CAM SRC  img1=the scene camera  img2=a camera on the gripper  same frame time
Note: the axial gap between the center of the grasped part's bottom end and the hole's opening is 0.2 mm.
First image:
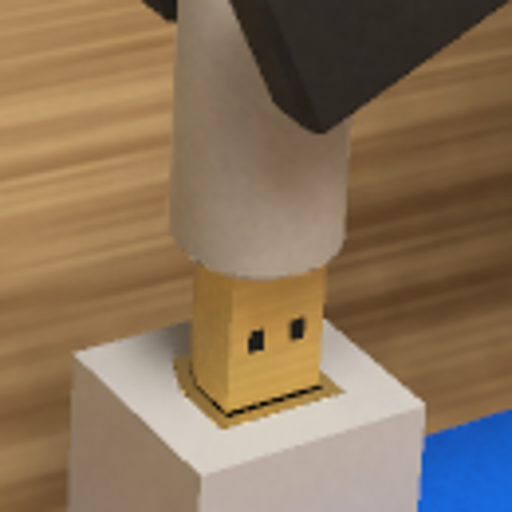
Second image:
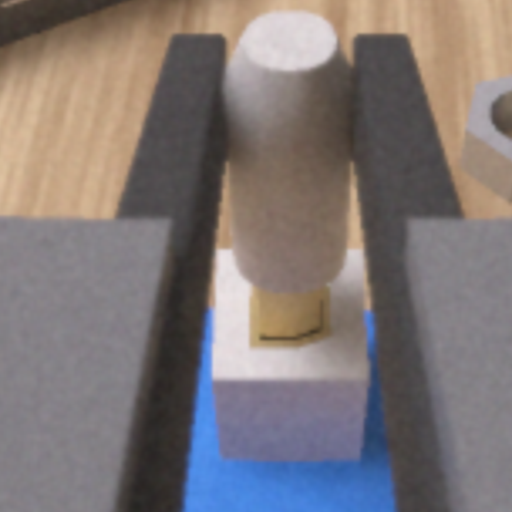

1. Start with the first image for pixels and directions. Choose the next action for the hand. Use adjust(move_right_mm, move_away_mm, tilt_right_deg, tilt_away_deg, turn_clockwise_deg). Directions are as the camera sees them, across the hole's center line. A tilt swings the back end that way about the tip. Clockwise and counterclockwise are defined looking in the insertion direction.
adjust(0.1, 0.1, 0, 0, 0)
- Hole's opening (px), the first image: (248, 379)
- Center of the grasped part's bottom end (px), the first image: (246, 378)
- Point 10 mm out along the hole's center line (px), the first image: (255, 263)
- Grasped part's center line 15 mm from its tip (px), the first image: (257, 202)
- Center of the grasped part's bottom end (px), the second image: (289, 310)
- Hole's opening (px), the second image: (290, 311)
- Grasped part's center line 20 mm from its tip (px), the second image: (289, 210)
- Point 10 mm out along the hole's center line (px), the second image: (290, 265)
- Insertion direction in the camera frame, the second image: [0.00, 0.76, 0.65]
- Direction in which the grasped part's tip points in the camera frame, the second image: [0.00, 0.76, 0.65]
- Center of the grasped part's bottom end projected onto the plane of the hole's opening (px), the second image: (289, 310)
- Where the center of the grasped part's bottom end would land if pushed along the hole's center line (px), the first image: (246, 379)
